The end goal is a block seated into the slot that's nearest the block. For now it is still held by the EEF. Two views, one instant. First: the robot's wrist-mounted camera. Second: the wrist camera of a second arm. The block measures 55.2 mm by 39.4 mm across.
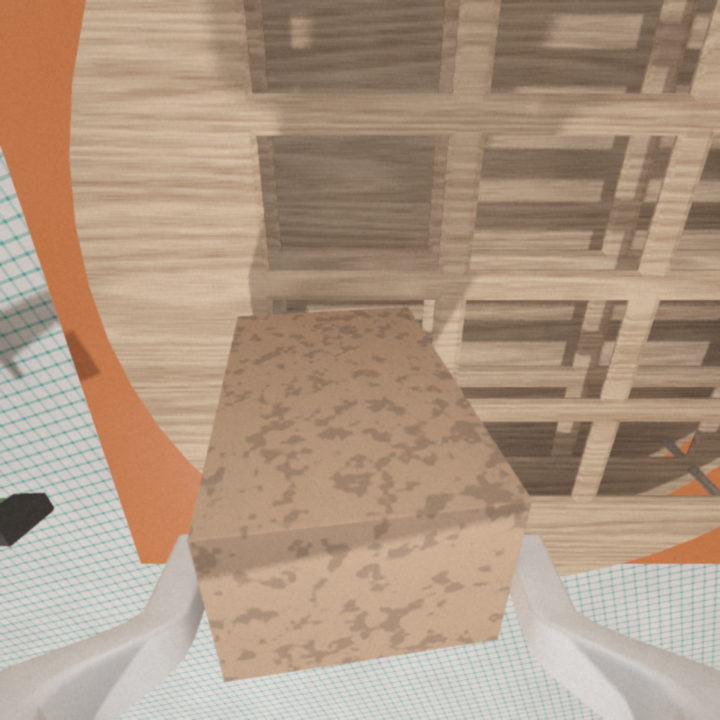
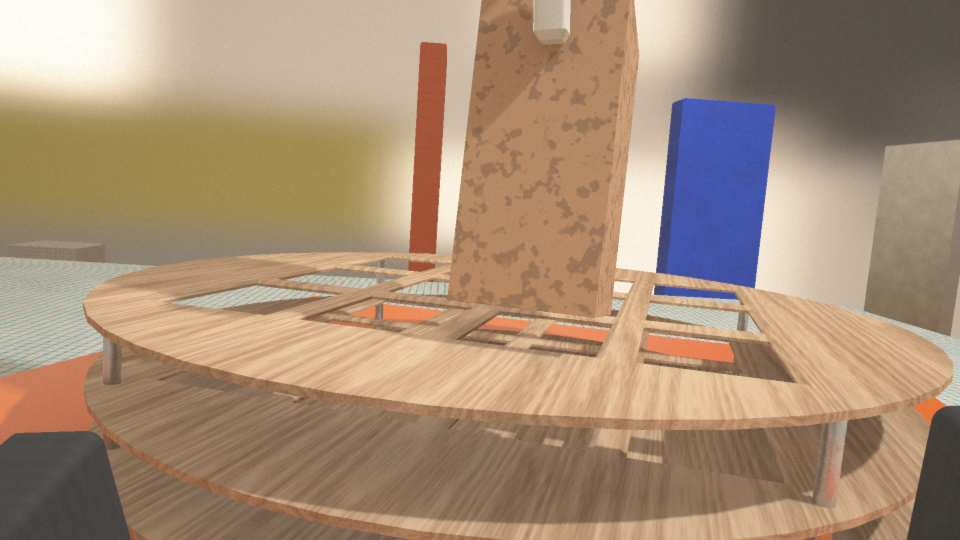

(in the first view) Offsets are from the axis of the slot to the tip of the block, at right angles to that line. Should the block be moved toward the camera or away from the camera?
toward the camera

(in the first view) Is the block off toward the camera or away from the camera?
away from the camera

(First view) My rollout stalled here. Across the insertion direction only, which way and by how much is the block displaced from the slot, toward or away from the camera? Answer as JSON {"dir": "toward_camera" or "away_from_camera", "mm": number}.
{"dir": "away_from_camera", "mm": 1.0}

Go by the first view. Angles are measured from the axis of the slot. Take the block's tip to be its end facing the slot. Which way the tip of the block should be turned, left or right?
It should be turned to the right.

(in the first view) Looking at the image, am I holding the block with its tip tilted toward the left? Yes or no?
Yes

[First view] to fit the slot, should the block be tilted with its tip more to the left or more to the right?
right

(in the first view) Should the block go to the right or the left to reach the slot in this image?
The right

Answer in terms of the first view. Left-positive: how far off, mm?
9.3 mm

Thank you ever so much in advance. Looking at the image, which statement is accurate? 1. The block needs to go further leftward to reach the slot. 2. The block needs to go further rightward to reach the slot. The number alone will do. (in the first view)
2
